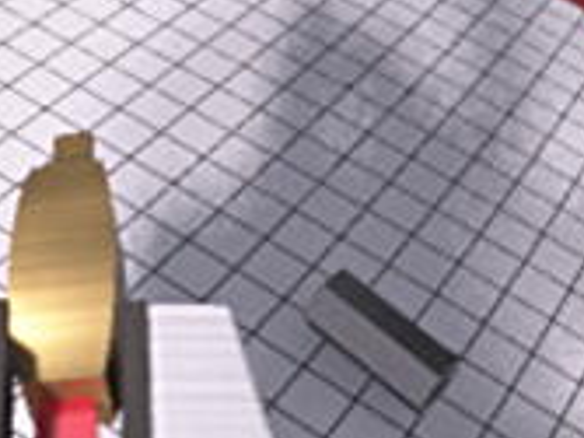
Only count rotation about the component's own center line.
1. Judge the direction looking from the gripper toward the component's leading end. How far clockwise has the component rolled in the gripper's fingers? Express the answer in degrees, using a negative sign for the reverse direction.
-10
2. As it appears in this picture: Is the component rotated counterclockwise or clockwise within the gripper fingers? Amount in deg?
Counterclockwise, 10°
